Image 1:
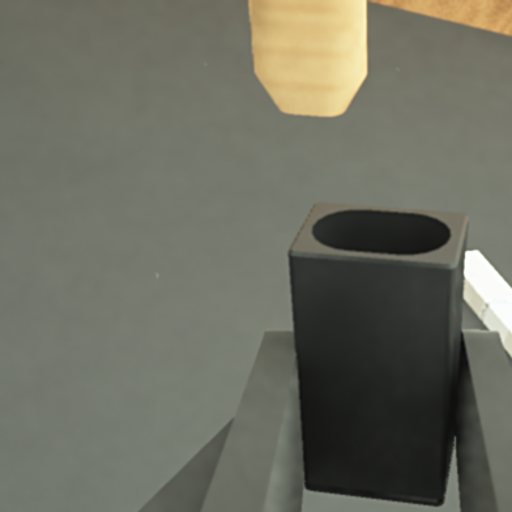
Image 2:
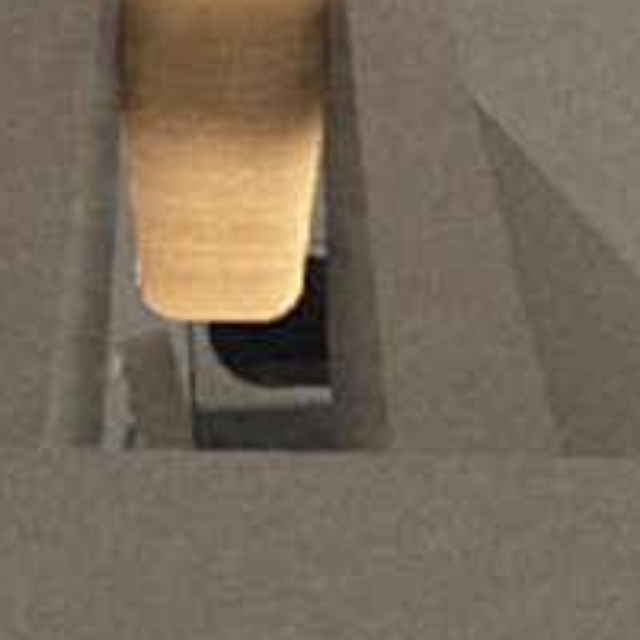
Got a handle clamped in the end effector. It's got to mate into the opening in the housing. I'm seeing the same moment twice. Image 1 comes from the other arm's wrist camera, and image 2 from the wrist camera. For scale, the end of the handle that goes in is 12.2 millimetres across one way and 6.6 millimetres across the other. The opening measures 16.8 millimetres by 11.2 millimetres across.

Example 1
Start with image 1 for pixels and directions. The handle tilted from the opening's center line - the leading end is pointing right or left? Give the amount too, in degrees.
0 degrees
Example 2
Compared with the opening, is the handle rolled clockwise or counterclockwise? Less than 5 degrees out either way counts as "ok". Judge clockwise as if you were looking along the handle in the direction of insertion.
ok
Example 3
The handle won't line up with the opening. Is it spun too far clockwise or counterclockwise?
It's spun 3° too far clockwise.
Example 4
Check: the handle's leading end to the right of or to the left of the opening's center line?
left
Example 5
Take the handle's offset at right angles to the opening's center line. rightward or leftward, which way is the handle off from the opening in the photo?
leftward
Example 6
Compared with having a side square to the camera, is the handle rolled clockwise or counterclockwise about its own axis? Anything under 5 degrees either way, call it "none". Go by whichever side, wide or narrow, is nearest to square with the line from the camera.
clockwise
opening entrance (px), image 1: (381, 231)
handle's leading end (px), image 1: (312, 108)
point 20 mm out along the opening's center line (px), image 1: (380, 61)
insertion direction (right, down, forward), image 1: [0.01, 0.80, 0.60]
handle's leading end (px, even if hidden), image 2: (219, 292)
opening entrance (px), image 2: (306, 321)
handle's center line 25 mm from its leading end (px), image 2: (221, 185)
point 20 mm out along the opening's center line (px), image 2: (317, 248)
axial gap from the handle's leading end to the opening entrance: 15.0 mm
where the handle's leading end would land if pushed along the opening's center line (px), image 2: (218, 343)
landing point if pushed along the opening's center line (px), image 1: (318, 232)
